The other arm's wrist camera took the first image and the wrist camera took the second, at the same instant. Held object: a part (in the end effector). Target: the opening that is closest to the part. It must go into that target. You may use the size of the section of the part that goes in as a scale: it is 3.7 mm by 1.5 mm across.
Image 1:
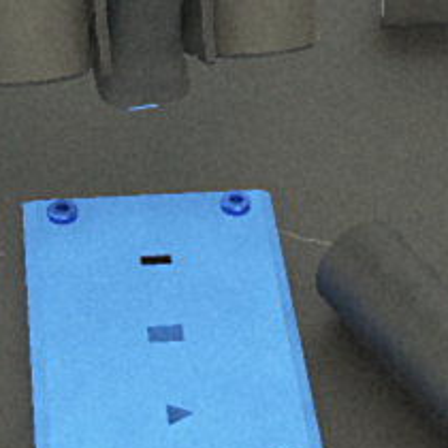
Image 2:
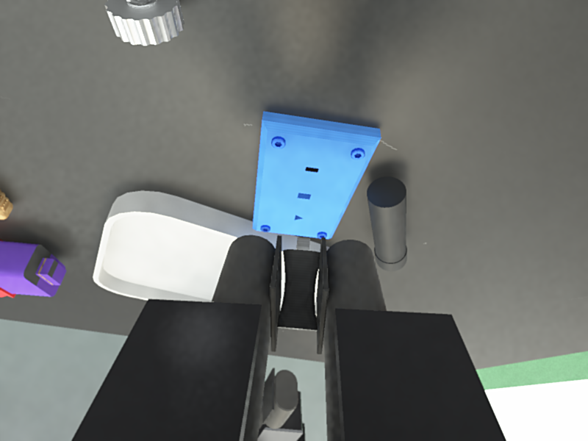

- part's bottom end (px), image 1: (141, 103)
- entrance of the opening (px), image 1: (156, 259)
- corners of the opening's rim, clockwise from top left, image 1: (139, 255), (170, 254), (172, 263), (141, 265)
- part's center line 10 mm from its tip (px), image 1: (141, 42)
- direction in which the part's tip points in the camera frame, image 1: [-0.05, 0.41, 0.91]
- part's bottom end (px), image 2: (303, 238)
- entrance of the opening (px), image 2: (311, 169)
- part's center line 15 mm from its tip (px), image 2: (299, 290)
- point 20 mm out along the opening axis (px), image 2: (310, 221)
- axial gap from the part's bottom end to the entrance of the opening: 25.1 mm
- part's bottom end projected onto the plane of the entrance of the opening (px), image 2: (306, 171)
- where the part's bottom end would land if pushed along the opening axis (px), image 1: (145, 267)

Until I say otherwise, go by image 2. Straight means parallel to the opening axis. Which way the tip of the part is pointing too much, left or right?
It points too much to the right.

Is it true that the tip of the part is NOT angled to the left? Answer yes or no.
yes

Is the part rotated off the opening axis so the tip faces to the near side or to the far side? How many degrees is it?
13 deg to the near side

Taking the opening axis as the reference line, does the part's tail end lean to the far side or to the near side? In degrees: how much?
13 deg to the far side

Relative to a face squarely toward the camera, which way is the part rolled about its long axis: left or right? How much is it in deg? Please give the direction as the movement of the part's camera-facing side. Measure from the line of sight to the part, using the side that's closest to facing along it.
Unclear from this view: somewhere between 27 deg left and 5 deg right. I'd look again from closer, or from another side.

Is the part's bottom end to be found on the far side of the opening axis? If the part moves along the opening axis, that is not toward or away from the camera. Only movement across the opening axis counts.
yes

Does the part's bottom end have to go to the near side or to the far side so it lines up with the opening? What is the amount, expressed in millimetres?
1.2 mm to the near side
